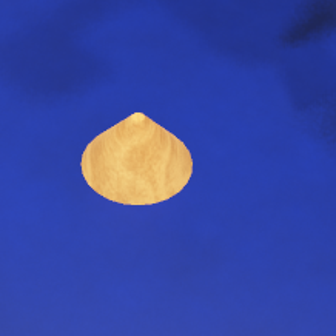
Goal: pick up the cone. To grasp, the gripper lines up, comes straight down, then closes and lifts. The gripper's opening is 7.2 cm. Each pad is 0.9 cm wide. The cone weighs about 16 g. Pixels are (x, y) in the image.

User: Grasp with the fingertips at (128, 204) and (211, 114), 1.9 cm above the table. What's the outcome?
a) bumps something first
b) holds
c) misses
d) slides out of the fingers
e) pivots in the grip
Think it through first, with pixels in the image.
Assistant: Way in: clear.
Between the pads: nothing. They close 0.4 cm to the side of it.
Answer: c
